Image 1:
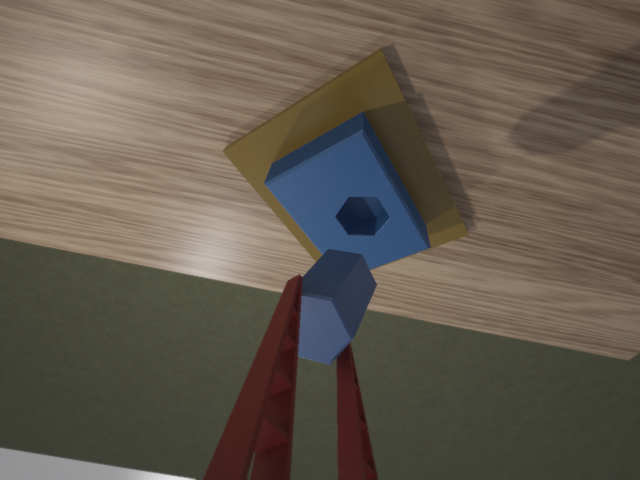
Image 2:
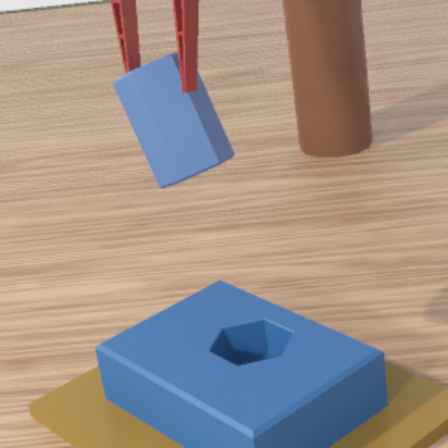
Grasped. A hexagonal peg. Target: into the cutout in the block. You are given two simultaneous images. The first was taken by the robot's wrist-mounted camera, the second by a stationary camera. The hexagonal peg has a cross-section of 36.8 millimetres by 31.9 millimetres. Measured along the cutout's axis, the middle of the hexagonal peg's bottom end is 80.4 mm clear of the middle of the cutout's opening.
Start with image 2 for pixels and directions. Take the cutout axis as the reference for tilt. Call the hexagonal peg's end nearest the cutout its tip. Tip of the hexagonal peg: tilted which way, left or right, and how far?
16° to the right
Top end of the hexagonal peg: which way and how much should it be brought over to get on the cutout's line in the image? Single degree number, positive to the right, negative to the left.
16°
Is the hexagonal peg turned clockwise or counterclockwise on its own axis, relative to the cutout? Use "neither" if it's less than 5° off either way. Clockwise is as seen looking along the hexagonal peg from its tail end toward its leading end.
neither
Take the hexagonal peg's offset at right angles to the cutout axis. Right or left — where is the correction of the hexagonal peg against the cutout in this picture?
Right
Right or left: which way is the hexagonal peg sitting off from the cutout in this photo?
left
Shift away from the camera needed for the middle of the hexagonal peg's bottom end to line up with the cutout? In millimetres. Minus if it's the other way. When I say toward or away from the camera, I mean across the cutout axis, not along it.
-17.1
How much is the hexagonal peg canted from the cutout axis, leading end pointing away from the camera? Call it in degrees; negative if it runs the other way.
-20
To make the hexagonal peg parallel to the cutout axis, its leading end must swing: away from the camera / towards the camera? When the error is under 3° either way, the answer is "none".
away
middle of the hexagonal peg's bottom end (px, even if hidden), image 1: (343, 278)
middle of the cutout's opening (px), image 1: (362, 217)
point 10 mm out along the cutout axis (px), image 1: (362, 225)
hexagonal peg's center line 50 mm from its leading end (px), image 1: (311, 326)
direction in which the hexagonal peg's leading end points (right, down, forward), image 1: [0.33, -0.31, 0.89]
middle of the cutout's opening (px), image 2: (251, 340)
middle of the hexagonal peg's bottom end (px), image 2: (198, 172)
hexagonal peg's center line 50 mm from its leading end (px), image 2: (151, 69)
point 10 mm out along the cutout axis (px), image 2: (248, 322)
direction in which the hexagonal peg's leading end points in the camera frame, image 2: [0.40, 0.91, 0.11]
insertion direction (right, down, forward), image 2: [0.11, 0.90, 0.43]
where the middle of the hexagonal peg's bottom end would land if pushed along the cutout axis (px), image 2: (221, 326)
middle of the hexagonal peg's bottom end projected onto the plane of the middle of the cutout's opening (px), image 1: (348, 196)
